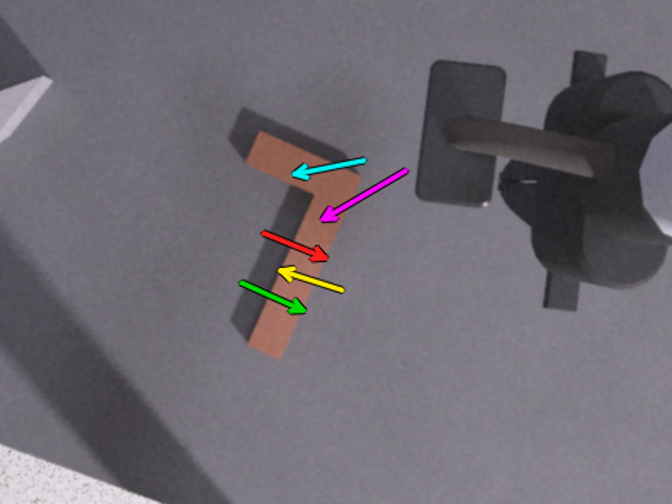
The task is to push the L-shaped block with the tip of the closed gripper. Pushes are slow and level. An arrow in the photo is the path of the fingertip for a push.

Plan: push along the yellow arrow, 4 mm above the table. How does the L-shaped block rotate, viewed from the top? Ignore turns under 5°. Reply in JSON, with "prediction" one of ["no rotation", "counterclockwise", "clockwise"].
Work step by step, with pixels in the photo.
The push goes from (342, 290) to (280, 270).
In the photo, it goes mostly left.
The center of mass is at (300, 233).
The push's line passes below the center of mass.
Pushing left, below the center of mass, turns it clockwise.
Answer: {"prediction": "clockwise"}
